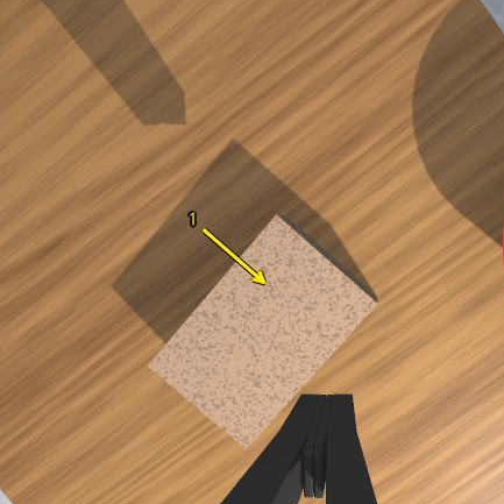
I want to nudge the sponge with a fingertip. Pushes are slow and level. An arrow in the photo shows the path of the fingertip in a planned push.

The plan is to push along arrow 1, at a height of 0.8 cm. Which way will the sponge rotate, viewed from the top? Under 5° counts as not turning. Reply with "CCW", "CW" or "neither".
CW
